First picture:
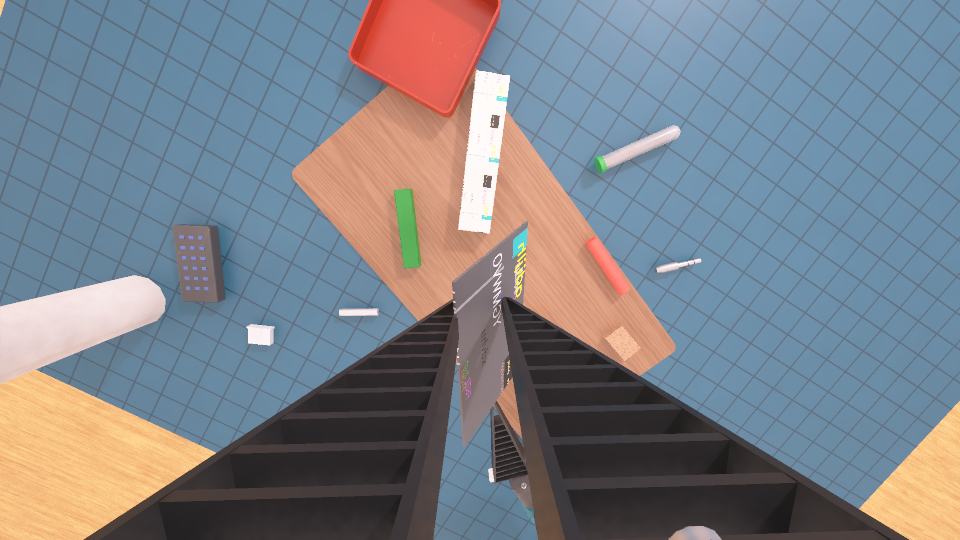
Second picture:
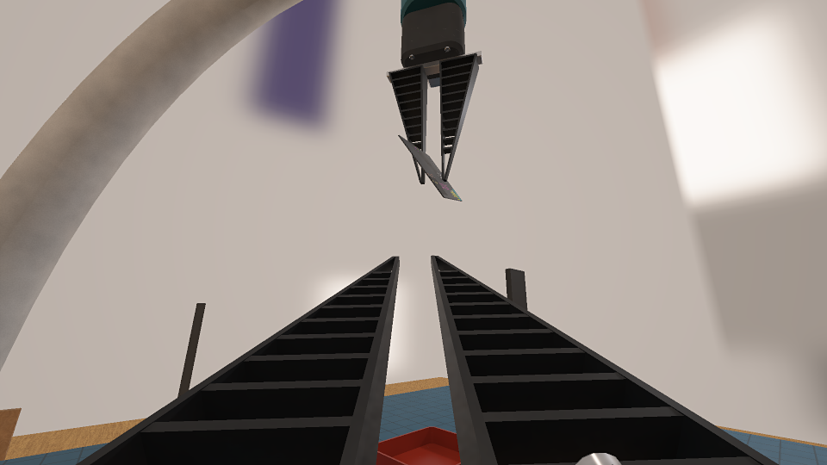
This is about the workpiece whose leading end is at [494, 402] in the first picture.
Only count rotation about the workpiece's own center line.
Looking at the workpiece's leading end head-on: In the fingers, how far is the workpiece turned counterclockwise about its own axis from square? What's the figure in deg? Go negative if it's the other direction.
32
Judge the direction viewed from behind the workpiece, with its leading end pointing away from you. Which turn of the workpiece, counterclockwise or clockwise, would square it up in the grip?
counterclockwise
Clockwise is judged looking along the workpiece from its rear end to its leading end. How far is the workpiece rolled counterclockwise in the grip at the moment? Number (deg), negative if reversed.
-32
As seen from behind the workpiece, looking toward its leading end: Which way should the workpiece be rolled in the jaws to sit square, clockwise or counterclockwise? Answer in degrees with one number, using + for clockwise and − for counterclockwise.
-32
